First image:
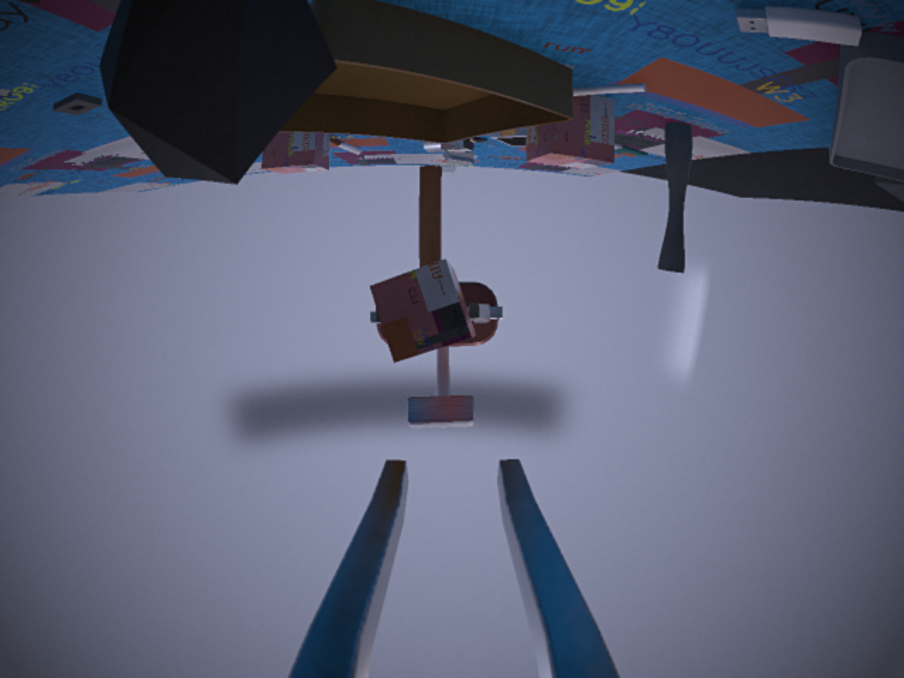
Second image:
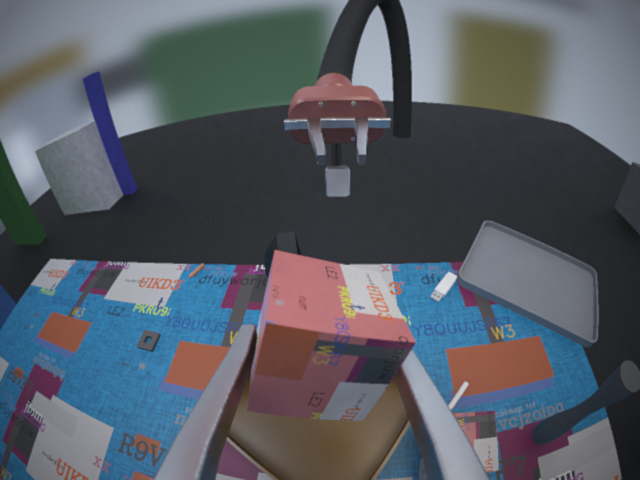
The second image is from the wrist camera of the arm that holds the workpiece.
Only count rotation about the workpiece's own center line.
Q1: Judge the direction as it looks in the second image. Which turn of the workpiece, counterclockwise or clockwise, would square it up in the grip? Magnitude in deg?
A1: counterclockwise, 16 deg
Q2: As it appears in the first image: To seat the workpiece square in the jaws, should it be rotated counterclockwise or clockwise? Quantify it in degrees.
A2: clockwise, 16 deg
